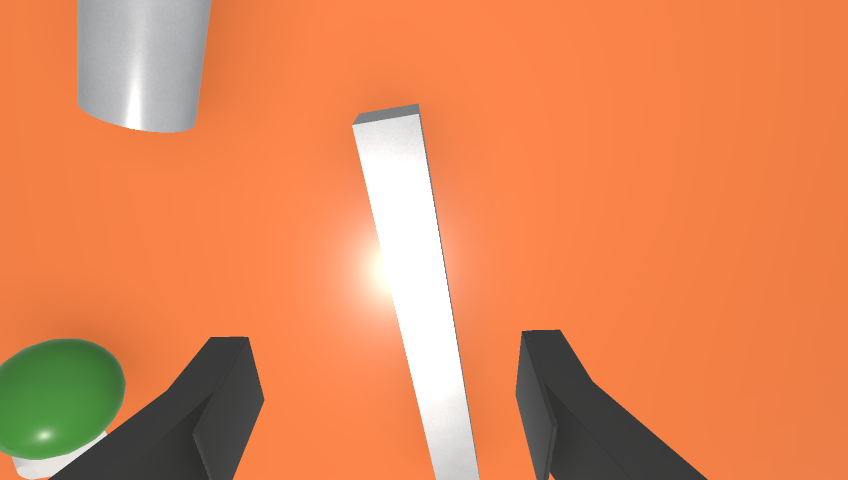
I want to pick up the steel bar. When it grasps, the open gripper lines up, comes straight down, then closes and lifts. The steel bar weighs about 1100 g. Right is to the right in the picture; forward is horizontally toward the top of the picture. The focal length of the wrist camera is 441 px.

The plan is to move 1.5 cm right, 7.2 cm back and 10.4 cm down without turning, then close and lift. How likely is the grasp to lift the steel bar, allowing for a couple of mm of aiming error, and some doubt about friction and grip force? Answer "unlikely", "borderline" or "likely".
borderline

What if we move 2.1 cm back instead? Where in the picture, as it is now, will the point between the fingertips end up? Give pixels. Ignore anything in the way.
(390, 424)

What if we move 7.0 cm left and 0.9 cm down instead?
(130, 344)

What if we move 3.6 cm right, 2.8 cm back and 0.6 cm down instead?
(514, 424)

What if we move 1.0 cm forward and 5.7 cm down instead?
(396, 230)
